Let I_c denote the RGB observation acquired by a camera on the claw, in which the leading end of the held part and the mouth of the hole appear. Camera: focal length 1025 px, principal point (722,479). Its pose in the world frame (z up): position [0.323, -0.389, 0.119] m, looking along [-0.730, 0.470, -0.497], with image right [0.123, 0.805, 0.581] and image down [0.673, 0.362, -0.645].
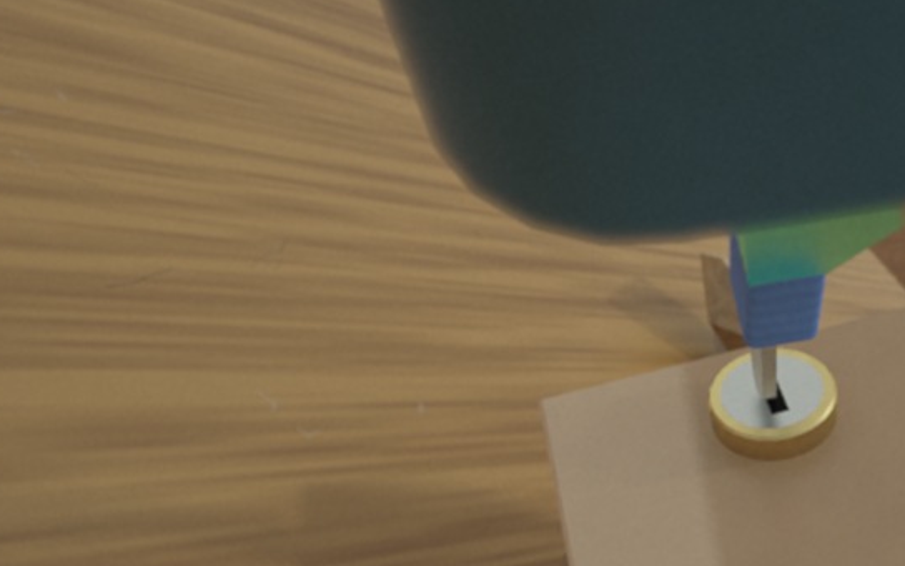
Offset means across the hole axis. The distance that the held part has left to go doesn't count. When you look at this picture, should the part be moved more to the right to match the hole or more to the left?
right
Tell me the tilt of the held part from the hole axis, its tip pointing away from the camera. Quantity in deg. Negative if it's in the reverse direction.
17
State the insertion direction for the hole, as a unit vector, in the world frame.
[-0.10, 0.68, -0.73]
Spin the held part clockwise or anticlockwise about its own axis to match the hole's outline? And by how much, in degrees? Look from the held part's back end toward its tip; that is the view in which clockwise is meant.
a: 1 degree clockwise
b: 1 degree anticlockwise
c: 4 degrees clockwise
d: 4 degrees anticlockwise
d
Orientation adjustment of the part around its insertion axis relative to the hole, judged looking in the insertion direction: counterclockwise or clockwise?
counterclockwise
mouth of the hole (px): (771,390)
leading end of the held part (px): (762,382)
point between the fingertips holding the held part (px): (744,190)
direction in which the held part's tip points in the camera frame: [0.01, 0.40, 0.92]
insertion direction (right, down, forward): [0.11, 0.65, 0.75]
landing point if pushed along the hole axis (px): (763,392)
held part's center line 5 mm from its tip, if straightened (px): (759,356)
